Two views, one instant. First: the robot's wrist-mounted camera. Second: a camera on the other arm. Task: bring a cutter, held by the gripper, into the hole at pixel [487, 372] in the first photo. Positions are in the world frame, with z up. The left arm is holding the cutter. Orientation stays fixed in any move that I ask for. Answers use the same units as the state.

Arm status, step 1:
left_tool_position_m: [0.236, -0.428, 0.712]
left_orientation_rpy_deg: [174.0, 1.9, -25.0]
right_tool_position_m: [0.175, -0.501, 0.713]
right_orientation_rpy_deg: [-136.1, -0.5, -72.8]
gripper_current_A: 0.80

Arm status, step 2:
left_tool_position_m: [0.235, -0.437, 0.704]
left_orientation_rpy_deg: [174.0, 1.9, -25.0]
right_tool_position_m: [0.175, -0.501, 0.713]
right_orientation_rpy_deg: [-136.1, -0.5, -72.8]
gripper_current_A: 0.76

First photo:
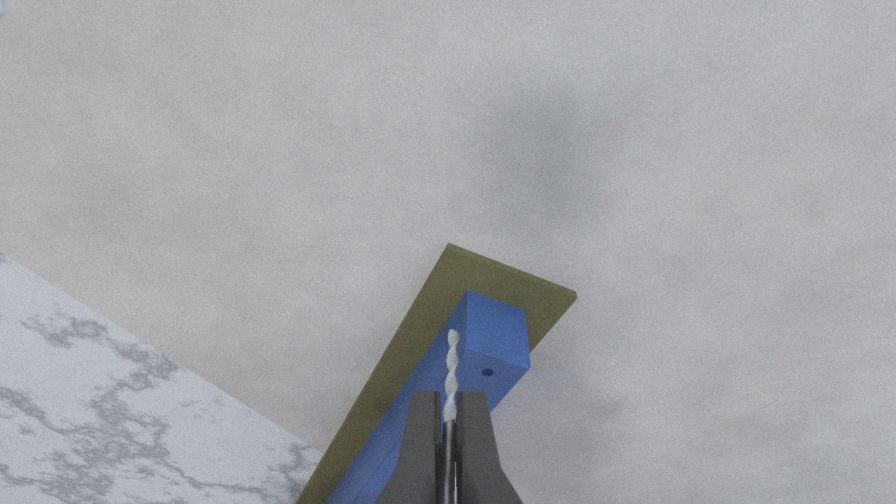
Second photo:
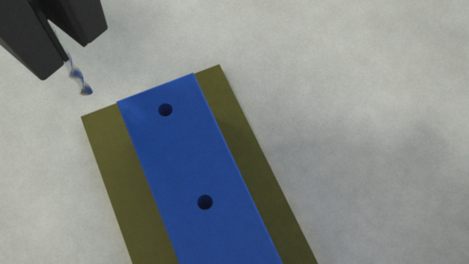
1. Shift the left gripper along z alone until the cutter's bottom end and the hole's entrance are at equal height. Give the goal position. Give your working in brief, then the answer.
Now at [0.235, -0.437, 0.704]
Move by [0.000, 0.000, -0.001]
x: 0.235 + 0.000 = 0.235
y: -0.437 + 0.000 = -0.437
z: 0.704 - 0.001 = 0.703
=> [0.235, -0.437, 0.703]
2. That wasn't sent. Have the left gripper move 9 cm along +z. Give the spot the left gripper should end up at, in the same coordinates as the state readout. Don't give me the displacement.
[0.235, -0.437, 0.794]
